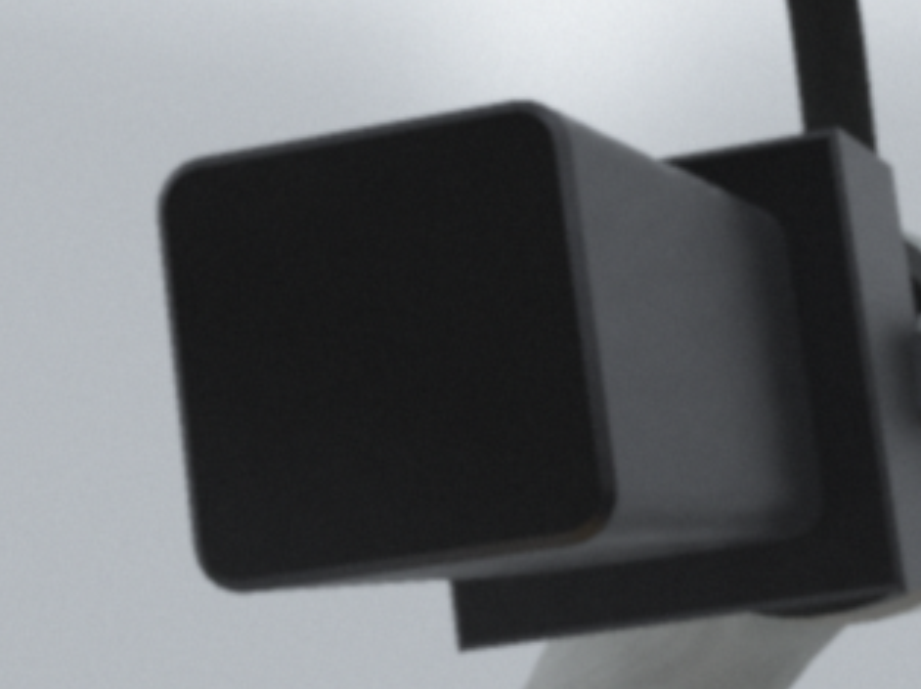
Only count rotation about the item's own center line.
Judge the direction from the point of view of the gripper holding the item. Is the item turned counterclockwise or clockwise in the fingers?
Clockwise
